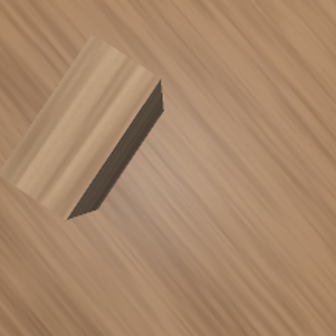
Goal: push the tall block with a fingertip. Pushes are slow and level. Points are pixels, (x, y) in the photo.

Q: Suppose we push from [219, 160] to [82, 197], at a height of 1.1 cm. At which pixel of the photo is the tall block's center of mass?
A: [95, 136]

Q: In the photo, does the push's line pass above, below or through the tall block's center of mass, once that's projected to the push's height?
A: Below it

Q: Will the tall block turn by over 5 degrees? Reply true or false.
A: true
